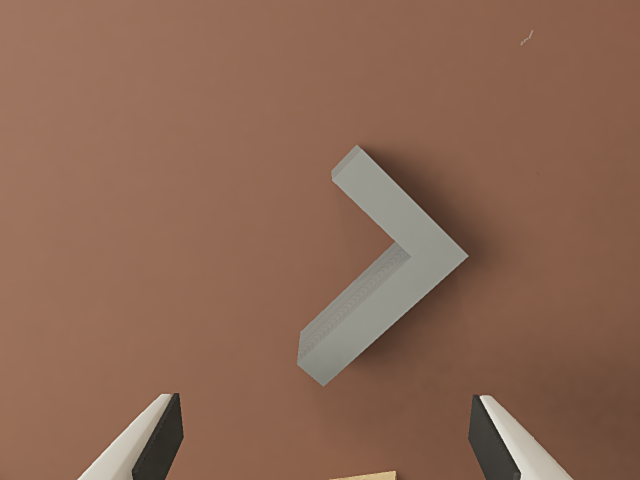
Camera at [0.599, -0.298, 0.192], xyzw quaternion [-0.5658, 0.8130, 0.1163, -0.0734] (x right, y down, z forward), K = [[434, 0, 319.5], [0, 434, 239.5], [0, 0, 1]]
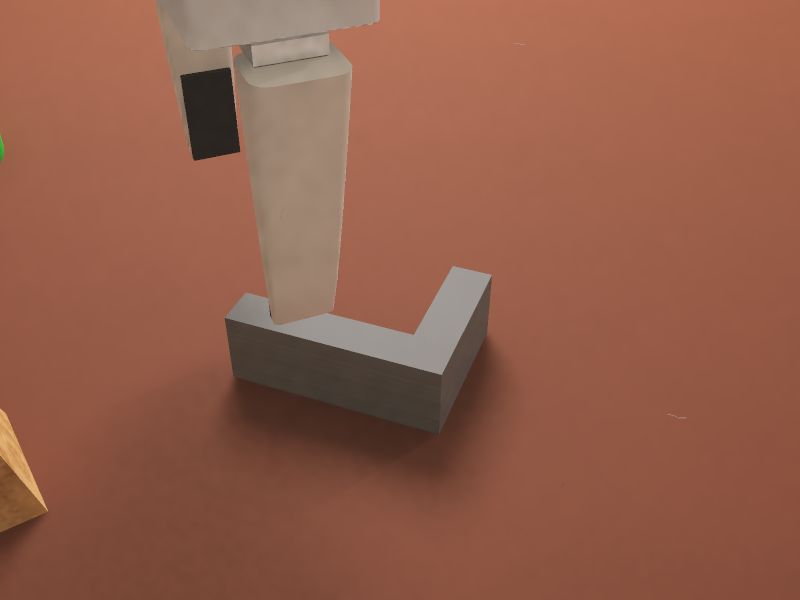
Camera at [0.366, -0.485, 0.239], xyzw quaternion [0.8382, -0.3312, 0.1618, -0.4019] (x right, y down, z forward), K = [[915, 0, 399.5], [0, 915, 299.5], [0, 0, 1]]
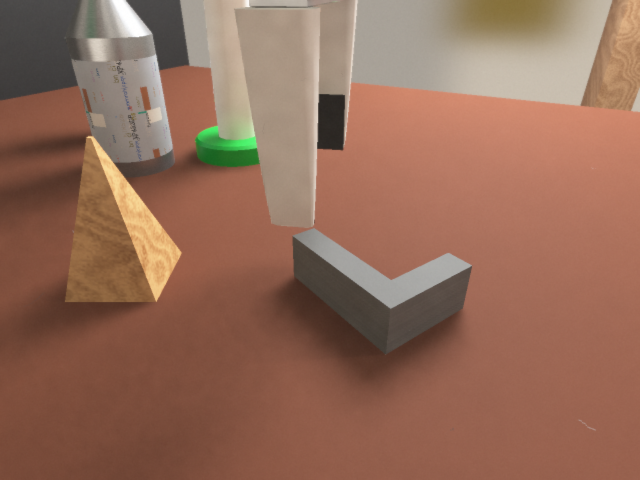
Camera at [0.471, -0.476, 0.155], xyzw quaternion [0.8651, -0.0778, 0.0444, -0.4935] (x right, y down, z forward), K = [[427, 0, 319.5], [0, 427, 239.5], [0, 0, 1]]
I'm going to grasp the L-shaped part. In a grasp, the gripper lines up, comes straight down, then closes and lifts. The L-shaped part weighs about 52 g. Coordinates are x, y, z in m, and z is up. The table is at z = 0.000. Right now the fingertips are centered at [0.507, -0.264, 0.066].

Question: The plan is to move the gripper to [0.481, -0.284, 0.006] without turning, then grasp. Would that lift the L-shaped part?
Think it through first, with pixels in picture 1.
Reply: Open fingertips: [282, 365] and [485, 365]
Their height above the table: 0.006 m
Way in: clear.
The fingers overlap it by 0.023 m from their tips.
They only catch its edge, so the first finger pushes it aside.
Answer: No.

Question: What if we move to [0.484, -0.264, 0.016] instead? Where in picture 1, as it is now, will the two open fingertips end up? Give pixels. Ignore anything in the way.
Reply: [237, 384] and [448, 385]
